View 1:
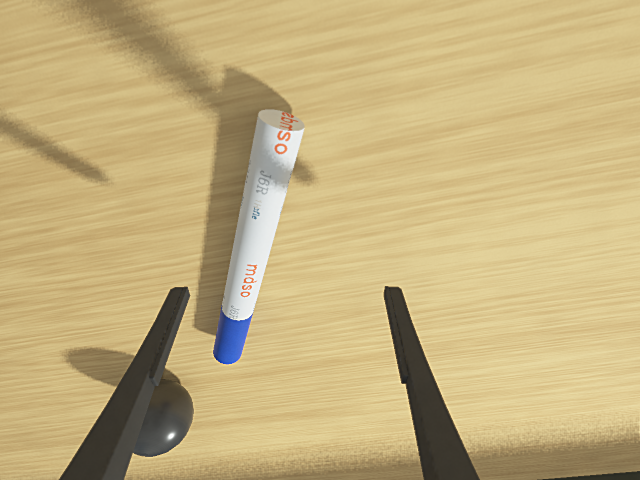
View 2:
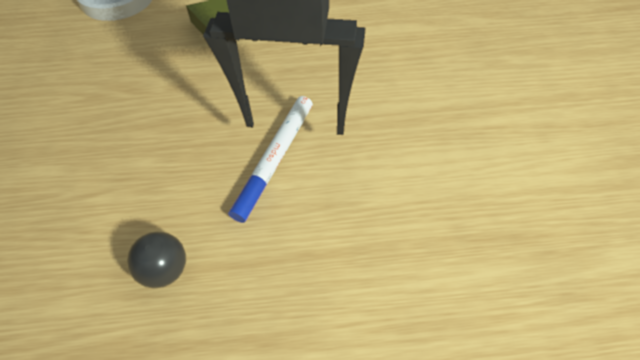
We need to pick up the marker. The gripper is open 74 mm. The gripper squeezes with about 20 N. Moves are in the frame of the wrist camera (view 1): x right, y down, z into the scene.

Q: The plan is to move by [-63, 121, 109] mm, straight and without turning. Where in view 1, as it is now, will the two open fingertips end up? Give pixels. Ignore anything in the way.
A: [155, 445] and [263, 443]

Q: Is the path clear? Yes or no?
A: No
